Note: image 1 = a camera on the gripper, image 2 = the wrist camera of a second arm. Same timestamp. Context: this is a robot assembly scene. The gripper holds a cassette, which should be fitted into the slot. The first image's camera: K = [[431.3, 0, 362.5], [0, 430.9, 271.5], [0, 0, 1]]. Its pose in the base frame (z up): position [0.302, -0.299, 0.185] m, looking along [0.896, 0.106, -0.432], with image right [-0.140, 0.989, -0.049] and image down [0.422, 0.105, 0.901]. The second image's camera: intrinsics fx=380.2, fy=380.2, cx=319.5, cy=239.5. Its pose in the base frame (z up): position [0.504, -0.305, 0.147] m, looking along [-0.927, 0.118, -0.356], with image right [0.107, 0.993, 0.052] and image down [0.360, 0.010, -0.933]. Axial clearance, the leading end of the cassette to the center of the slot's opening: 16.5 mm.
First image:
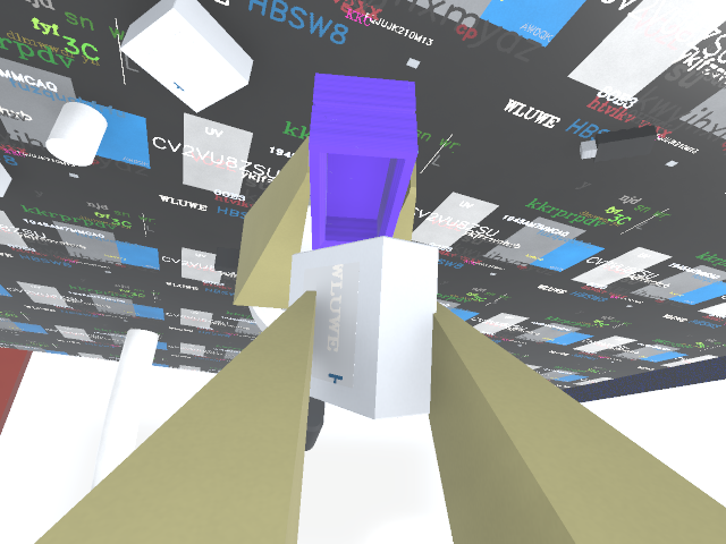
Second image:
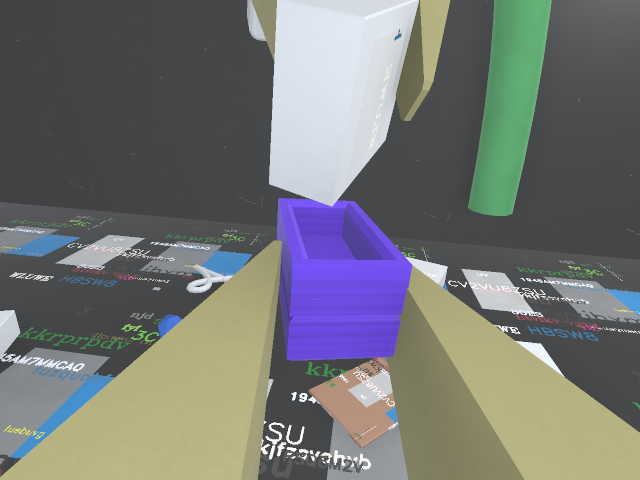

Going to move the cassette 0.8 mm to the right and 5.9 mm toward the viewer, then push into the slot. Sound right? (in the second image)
No. Tilt the cassette's tail end 4° to the left and 19° away from the viewer, pivoting on its leading end. Roll it 31° anticlockwise, as seen from its tail end. Then make that move, and slide it straight in.

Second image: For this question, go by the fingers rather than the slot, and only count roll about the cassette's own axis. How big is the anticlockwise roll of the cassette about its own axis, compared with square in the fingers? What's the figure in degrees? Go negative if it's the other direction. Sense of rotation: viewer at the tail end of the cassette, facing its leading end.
-31

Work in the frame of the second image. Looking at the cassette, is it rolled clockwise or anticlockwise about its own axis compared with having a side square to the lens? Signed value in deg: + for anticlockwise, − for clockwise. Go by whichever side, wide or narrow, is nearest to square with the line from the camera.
-18
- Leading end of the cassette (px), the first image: (357, 250)
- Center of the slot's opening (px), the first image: (355, 210)
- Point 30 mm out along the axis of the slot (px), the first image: (352, 306)
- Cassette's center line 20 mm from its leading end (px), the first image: (353, 327)
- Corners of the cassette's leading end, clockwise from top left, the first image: (292, 253), (383, 235), (438, 246), (339, 260)
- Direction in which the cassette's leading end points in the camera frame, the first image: [0.05, -0.99, 0.11]
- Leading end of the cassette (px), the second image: (334, 160)
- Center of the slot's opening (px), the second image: (331, 224)
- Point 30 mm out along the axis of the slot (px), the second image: (342, 108)
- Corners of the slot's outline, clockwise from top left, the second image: (292, 201), (345, 203), (388, 257), (310, 256)
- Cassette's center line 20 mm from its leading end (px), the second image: (347, 85)
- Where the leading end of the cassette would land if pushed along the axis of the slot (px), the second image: (329, 217)
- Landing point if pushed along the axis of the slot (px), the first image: (358, 198)

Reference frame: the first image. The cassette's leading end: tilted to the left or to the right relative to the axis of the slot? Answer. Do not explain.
Right
